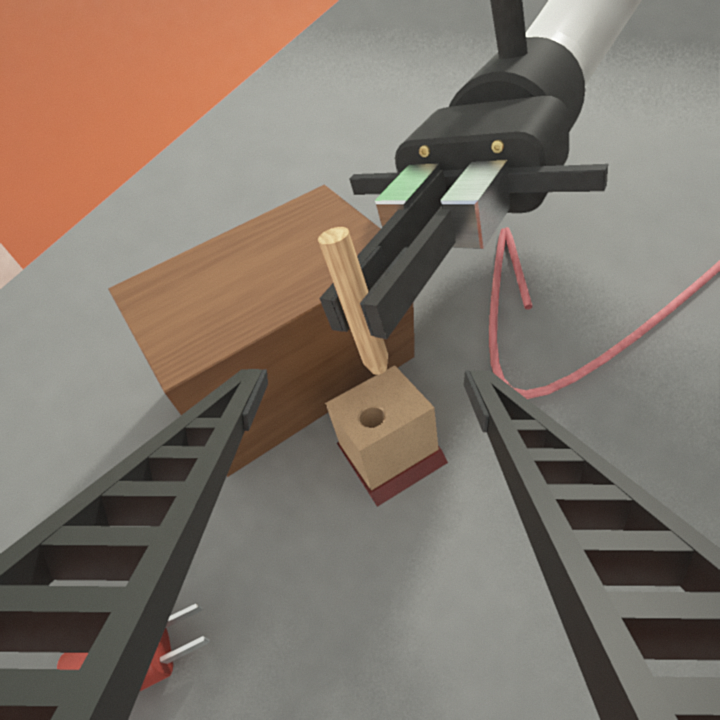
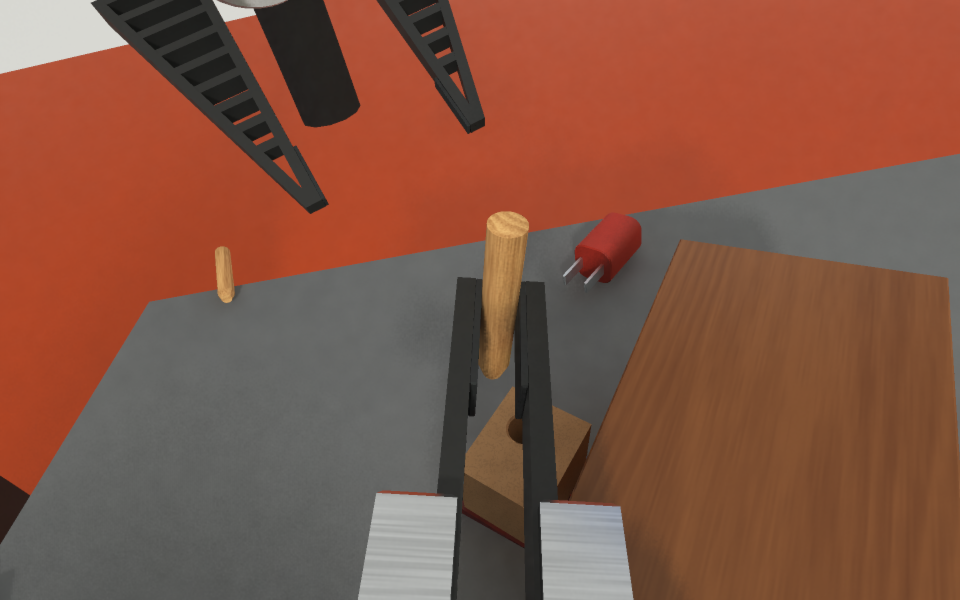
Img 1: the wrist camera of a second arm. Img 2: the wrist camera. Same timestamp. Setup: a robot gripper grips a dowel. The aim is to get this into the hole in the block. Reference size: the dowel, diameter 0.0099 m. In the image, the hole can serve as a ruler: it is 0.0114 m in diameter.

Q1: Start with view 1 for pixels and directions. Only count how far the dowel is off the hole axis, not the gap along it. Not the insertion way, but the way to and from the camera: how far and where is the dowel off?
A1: 5.9 mm too close to the camera
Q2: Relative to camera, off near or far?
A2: Near
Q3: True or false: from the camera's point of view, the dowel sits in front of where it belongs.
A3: True
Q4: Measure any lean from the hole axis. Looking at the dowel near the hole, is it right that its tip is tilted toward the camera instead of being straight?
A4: Yes
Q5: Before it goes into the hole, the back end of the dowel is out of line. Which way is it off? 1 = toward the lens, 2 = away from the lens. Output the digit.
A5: 2
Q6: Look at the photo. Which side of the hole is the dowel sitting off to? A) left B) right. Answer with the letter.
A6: B
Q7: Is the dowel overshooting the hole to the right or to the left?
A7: right
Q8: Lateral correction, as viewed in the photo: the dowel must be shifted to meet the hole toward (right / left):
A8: Left
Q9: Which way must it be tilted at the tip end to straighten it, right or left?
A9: left
